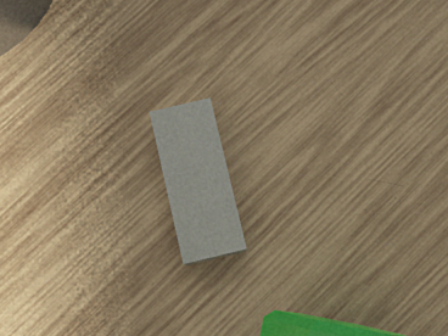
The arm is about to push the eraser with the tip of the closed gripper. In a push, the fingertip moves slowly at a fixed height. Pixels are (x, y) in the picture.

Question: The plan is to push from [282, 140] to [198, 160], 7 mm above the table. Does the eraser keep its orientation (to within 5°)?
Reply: No.
